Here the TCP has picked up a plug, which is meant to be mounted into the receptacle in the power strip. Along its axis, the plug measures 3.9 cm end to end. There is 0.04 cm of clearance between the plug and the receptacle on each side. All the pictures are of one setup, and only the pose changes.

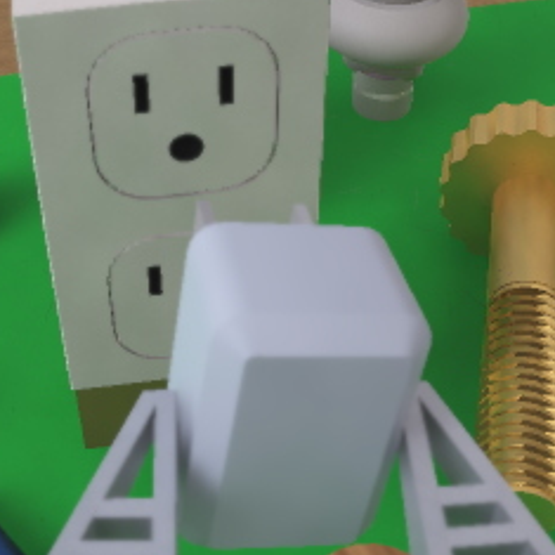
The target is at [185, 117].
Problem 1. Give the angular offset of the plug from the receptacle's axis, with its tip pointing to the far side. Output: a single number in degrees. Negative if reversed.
10
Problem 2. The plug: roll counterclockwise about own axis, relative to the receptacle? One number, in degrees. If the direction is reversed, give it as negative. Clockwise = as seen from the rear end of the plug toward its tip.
-10
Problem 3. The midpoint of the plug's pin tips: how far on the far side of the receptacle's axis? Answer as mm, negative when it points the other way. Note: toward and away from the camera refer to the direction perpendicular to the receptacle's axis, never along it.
3.2
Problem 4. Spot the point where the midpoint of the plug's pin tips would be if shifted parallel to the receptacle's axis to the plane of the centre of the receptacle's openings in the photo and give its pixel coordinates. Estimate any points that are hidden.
[210, 128]
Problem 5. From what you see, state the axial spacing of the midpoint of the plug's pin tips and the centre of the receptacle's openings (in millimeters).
28.2 mm

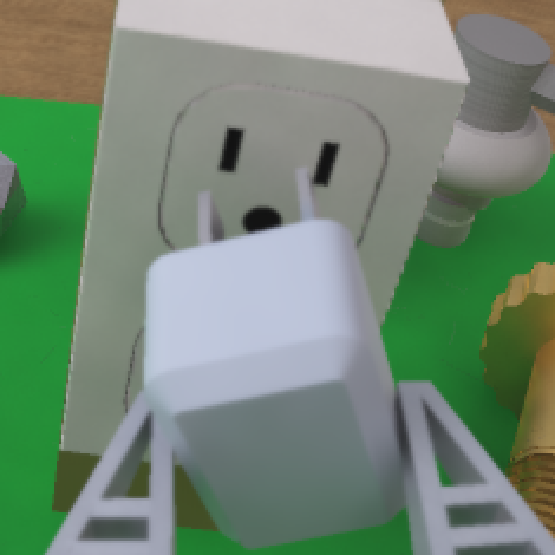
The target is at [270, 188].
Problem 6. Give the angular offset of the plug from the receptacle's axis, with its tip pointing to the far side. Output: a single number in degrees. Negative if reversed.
-4
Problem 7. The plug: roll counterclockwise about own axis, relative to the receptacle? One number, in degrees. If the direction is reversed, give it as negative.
27
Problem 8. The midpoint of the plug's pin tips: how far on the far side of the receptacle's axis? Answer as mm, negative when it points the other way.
1.6
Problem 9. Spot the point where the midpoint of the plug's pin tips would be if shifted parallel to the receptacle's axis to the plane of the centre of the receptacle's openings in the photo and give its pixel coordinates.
[267, 198]
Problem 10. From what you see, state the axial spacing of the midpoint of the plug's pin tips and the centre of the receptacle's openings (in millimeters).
5.7 mm

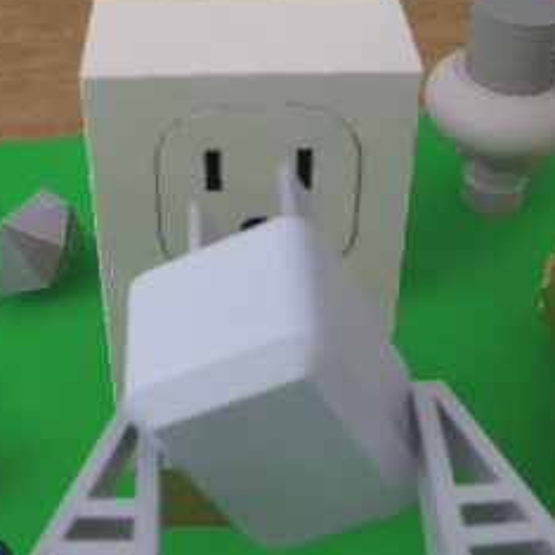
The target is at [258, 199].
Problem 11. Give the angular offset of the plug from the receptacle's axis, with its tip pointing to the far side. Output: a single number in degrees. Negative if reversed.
-4
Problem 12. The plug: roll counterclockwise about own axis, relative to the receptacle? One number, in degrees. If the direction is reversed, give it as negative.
28
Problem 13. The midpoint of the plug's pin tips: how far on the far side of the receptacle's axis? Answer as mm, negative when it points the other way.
-4.7
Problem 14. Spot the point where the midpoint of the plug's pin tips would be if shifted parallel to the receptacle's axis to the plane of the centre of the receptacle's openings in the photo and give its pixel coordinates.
[262, 172]
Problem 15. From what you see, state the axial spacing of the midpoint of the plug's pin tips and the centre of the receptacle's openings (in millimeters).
11.7 mm

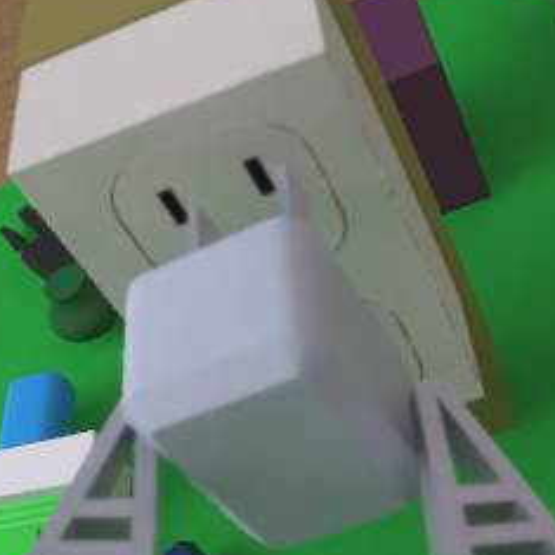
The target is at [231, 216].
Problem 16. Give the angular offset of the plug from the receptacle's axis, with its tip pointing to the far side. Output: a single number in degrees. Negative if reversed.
2
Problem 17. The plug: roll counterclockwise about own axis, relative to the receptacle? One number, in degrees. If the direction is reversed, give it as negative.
6
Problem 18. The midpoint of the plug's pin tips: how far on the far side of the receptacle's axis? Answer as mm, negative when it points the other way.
-5.0
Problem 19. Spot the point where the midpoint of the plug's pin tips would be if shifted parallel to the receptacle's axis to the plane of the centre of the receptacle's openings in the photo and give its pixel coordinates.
[262, 187]
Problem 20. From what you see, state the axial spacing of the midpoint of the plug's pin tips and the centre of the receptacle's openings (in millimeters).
7.2 mm

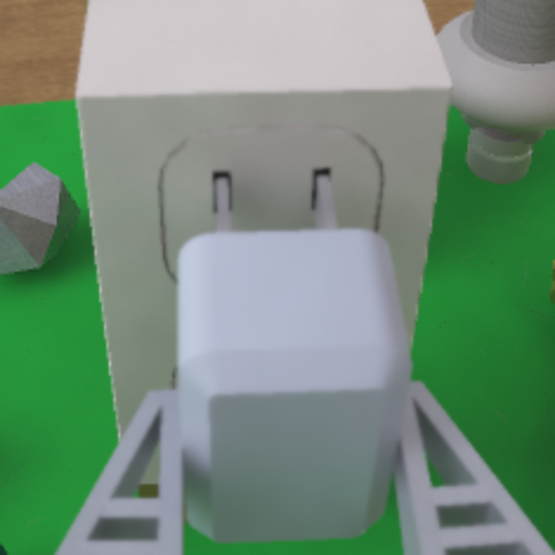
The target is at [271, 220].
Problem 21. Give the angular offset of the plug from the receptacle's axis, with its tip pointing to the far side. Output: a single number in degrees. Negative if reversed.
0
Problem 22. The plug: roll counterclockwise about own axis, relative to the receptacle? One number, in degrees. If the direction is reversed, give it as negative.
0
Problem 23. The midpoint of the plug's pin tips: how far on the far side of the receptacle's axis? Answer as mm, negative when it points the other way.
0.0
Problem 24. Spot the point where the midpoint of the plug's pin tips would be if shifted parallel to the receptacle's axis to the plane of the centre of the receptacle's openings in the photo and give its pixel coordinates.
[271, 220]
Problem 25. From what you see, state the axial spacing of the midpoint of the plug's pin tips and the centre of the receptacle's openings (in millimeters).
0.7 mm

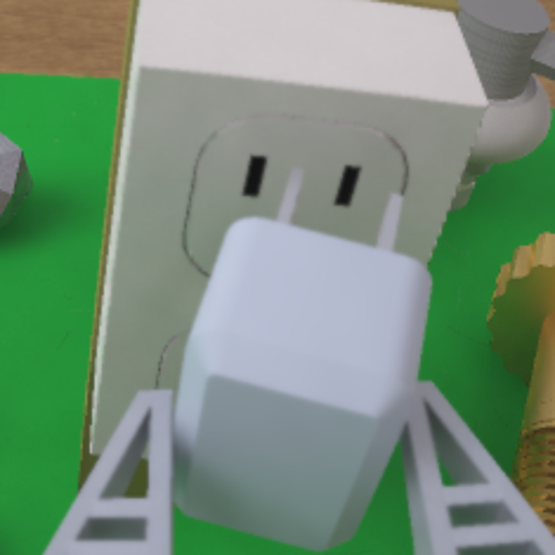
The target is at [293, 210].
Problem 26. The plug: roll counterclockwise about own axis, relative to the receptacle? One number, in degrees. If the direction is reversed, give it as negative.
2
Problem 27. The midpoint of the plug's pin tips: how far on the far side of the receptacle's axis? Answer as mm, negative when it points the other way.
-2.3
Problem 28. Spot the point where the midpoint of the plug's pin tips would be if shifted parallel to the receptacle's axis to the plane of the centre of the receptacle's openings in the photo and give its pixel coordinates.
[330, 192]
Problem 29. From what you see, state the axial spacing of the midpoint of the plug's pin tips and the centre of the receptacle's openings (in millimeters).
6.9 mm

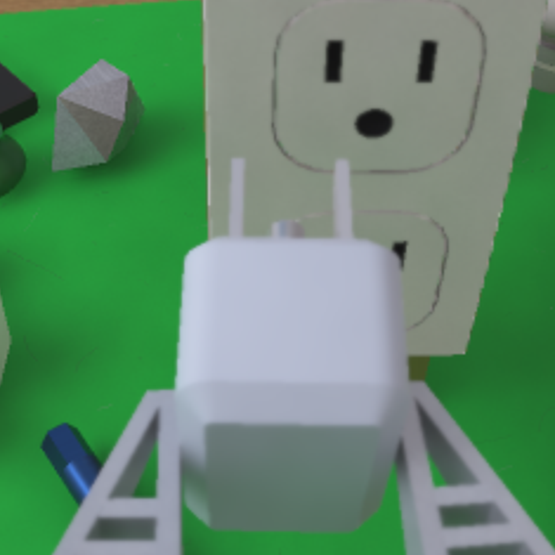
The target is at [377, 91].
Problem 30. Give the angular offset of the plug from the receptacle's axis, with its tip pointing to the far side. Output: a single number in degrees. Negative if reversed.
-6
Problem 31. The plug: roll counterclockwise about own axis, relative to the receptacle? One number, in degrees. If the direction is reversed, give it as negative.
0
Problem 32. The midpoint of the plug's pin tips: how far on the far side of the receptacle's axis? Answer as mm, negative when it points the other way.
1.8
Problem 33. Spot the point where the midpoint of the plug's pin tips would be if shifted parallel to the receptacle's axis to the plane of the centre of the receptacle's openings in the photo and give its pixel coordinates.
[281, 112]
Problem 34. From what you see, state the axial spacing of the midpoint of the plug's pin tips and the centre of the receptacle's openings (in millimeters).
17.2 mm

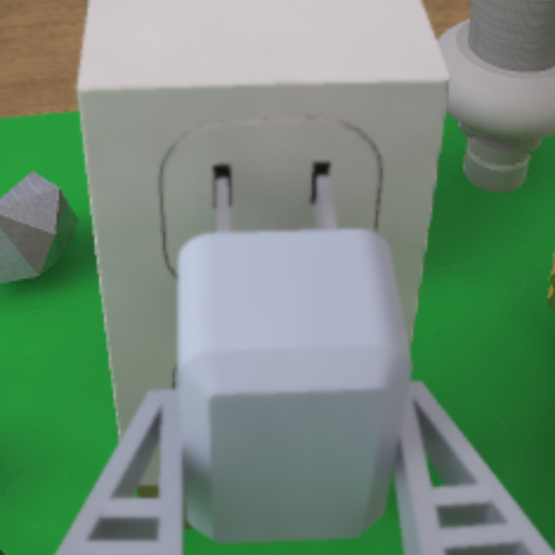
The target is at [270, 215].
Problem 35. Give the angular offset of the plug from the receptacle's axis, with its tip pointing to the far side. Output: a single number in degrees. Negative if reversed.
-1
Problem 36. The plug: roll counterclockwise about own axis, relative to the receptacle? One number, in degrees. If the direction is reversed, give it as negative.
0
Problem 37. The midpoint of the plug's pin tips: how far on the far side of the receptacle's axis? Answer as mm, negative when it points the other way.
0.0
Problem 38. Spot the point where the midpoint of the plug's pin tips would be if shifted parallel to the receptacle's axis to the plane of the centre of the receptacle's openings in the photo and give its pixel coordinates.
[270, 215]
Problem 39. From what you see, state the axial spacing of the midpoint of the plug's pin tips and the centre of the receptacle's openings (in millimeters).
1.9 mm
